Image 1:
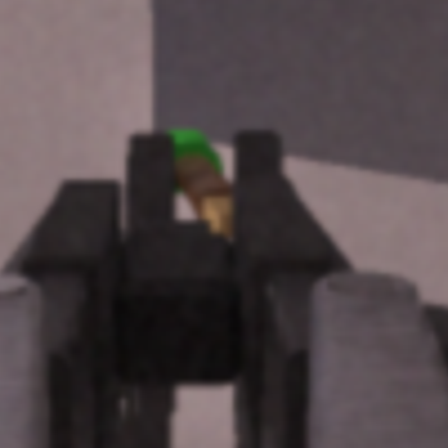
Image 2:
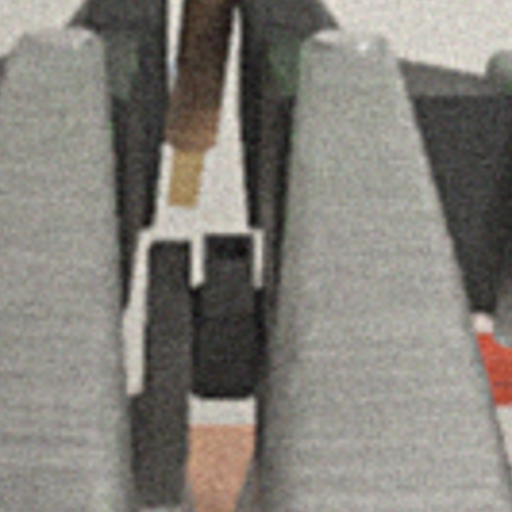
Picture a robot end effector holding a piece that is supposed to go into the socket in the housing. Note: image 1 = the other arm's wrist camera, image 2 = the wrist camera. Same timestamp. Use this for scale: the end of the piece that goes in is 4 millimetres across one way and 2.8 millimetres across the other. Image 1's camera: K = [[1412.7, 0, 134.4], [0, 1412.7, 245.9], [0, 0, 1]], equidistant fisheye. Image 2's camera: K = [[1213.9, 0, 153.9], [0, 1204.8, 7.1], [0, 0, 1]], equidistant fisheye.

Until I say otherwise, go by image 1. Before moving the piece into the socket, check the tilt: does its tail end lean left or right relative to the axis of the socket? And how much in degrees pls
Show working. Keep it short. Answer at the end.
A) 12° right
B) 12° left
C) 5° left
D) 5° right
Tip at (234, 225)
50 mm back along its center line: (188, 164)
If it were straight, that would be at (219, 162)
The difference has a component of 31.4 px left
At about 6.76 px/mm, that's 31.4 / 6.76 = 4.6 mm
Its tail end leans asin(4.6 / 50) = 5° that way, so its tip points right
Answer: C

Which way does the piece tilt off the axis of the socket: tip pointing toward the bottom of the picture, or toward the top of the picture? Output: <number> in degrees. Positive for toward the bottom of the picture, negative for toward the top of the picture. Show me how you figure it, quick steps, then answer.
Tip at (234, 225)
50 mm back along its center line: (188, 164)
If it were straight, that would be at (219, 162)
The difference has a component of 1.9 px toward the bottom of the picture
At about 6.69 px/mm, that's 1.9 / 6.69 = 0.3 mm
Its tail end leans asin(0.3 / 50) = 0° that way
Answer: 0

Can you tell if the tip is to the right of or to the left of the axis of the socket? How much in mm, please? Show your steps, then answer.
Tip at (234, 225), socket at (176, 247)
Gap along the axis ≈ 10.8 mm
Pushed straight in, it lands at (238, 245)
Its miss has a component of 61.7 px right
Scale that way ≈ 9.47 px/mm
Offset = 61.7 / 9.47 = 6.5 mm
Answer: right, 6.5 mm
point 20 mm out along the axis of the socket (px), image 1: (176, 213)
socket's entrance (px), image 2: (229, 249)
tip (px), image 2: (182, 199)
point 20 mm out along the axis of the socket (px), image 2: (233, 156)
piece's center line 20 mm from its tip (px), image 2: (196, 96)
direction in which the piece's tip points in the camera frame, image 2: [-0.07, 0.74, 0.67]
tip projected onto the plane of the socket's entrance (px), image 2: (182, 248)

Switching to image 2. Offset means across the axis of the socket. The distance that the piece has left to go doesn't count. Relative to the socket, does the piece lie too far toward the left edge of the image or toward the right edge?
It lies too far toward the left edge.

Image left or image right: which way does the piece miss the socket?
Image left

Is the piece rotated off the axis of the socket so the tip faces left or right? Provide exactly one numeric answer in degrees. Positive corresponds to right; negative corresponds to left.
-5
